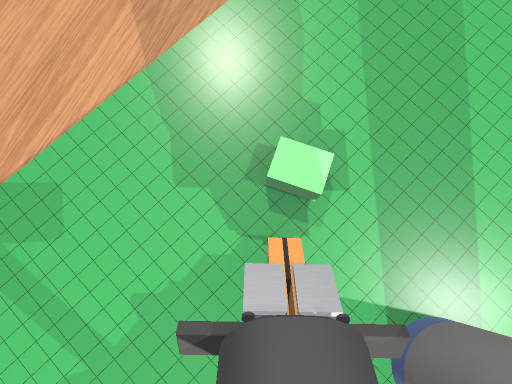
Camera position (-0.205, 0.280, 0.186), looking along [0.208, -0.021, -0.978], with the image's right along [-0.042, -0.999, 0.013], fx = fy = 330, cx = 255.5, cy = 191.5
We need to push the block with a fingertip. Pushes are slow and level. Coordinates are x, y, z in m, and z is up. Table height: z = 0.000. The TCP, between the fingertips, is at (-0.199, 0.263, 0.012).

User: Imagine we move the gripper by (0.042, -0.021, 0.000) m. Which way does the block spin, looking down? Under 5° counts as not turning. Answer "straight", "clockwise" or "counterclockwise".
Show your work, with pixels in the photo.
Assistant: The push goes from (283, 250) to (317, 171).
In the photo, it goes mostly up.
The center of mass is at (298, 169).
The push's line passes right of the center of mass.
Pushing up, right of the center of mass, turns it counterclockwise.
Answer: counterclockwise

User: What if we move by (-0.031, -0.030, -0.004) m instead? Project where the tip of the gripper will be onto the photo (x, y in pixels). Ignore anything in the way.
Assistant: (344, 309)

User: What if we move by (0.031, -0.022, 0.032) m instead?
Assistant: (334, 176)

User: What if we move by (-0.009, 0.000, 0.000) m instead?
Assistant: (284, 268)
